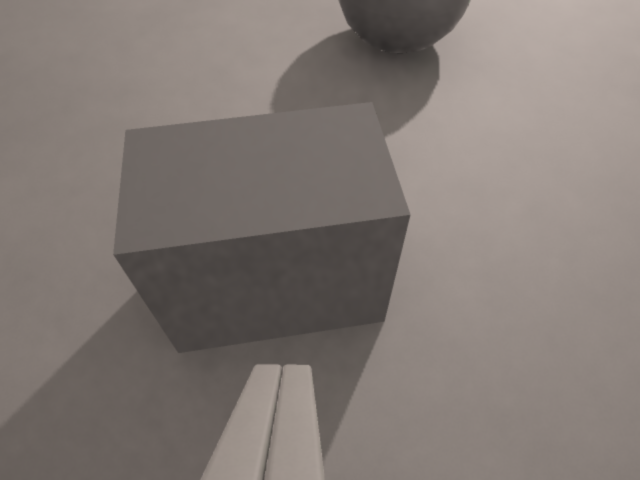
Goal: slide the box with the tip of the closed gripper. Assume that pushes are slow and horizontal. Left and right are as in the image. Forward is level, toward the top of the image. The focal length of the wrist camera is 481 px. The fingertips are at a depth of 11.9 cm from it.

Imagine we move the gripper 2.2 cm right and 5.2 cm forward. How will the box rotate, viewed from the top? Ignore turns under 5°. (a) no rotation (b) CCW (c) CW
b

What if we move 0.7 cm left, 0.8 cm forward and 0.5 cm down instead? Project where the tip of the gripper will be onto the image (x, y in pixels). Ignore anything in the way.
(259, 363)

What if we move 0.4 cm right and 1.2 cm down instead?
(303, 401)

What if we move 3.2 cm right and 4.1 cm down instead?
(393, 429)

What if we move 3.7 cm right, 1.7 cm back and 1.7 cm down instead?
(431, 475)

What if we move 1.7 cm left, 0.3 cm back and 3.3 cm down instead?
(233, 434)
